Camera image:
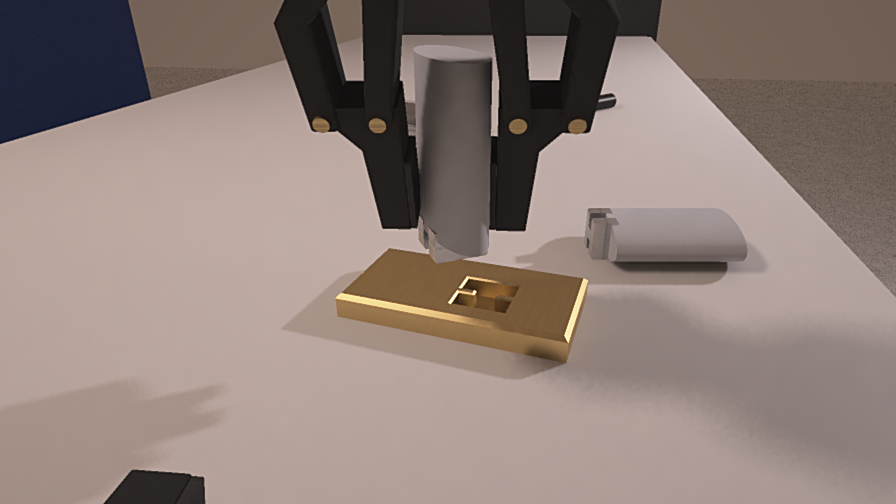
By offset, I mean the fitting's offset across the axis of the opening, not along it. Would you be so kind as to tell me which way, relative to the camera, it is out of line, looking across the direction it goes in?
Toward the camera
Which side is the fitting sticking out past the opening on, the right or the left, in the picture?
left
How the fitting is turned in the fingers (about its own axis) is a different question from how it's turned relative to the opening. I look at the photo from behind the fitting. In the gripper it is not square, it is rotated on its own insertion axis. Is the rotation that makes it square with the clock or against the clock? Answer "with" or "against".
with
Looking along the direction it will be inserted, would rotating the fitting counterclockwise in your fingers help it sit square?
No
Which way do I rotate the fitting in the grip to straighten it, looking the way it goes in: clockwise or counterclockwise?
clockwise
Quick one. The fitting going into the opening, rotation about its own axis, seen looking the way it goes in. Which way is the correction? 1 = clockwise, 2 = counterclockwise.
1
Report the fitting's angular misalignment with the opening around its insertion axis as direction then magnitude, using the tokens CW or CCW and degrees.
CCW 40
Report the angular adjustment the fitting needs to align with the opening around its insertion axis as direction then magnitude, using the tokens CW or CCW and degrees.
CW 40
